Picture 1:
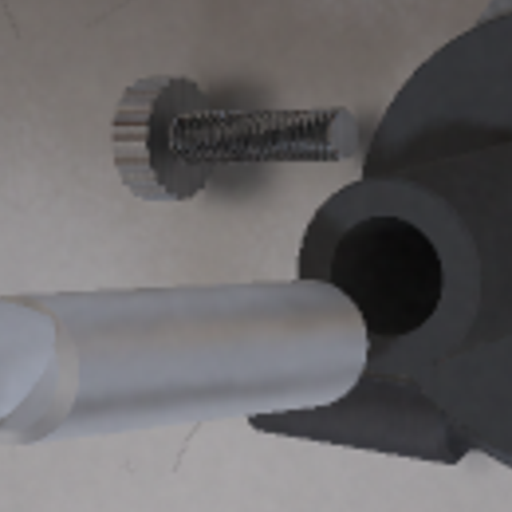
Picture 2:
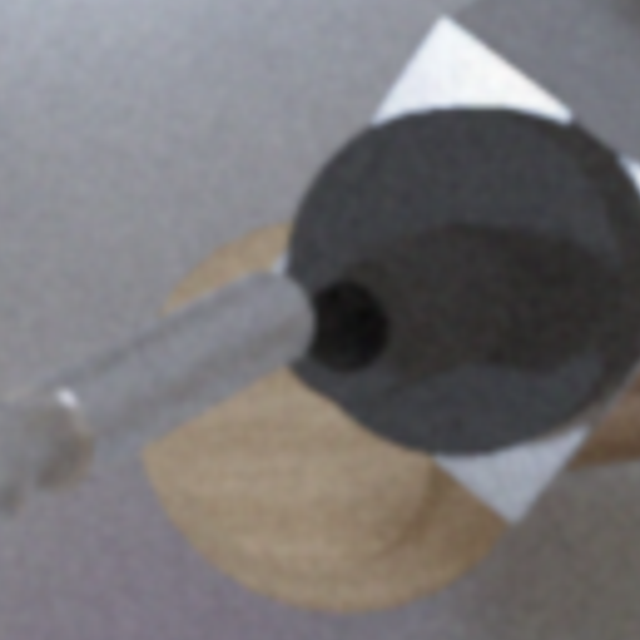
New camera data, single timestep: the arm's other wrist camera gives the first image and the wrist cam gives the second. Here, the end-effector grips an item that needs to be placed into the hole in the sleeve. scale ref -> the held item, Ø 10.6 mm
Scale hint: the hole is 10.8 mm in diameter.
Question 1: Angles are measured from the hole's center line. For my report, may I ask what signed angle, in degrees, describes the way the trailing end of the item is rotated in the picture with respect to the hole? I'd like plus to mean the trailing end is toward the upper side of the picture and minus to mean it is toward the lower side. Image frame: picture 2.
-6°
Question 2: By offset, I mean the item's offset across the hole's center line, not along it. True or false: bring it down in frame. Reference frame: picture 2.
True
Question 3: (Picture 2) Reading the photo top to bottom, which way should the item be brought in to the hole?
Toward the bottom
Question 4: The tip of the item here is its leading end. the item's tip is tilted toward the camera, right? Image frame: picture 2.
yes
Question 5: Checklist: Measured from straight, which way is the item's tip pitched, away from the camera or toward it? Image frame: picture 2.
The tip is pitched 2° toward the camera.
